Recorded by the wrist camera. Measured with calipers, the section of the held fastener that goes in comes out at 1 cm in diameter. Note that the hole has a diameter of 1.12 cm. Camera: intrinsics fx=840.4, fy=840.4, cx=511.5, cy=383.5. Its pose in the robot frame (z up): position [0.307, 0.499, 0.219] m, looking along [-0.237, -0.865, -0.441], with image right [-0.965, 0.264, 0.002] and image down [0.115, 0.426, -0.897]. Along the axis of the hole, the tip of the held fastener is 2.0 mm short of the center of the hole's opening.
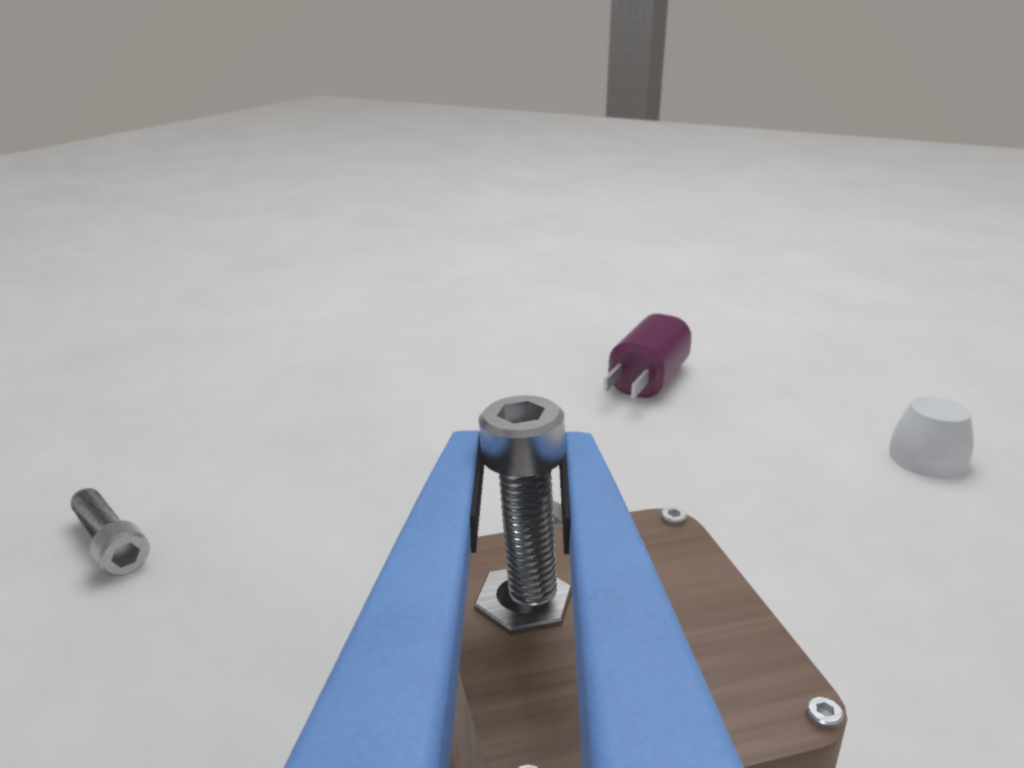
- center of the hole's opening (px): (523, 594)
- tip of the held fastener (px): (532, 591)
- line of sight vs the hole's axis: 50°
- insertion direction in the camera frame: [0.00, 0.90, 0.44]
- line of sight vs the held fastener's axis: 51°
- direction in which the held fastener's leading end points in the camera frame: [0.06, 0.90, 0.43]
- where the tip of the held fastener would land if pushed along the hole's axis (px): (532, 599)
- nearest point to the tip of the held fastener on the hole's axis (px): (523, 586)

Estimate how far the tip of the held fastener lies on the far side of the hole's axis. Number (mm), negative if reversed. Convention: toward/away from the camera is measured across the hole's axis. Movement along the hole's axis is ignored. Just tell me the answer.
-2

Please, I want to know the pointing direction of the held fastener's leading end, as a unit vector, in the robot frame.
[-0.06, 0.03, -1.00]

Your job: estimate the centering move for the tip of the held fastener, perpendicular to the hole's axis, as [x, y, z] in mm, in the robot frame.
[1.3, -2.0, 0.0]

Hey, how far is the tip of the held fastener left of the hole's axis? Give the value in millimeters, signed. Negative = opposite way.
-2

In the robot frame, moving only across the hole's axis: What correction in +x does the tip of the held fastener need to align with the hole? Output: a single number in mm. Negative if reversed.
1

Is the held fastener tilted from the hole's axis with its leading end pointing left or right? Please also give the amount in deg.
right, 4°

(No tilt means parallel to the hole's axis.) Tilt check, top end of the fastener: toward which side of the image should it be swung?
Right
